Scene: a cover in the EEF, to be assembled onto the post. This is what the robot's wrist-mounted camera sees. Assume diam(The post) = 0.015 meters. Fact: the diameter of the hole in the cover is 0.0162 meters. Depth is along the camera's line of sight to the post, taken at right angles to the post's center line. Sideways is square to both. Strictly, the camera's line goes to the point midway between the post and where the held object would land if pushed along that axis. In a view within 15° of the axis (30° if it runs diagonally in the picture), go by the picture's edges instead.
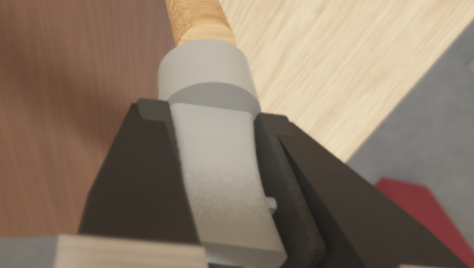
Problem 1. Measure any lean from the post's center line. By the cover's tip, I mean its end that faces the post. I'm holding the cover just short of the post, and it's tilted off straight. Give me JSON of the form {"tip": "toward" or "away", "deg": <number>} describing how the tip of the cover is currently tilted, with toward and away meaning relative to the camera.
{"tip": "toward", "deg": 3}

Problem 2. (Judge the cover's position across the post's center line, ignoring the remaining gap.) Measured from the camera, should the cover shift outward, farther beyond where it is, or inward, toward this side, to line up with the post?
Outward

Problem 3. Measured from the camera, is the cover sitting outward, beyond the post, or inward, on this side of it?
Inward

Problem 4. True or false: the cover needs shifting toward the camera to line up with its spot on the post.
False

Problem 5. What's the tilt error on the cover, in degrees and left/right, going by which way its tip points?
6° right

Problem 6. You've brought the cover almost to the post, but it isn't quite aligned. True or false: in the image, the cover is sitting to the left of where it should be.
True

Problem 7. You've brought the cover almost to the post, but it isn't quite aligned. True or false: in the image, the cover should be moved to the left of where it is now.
False
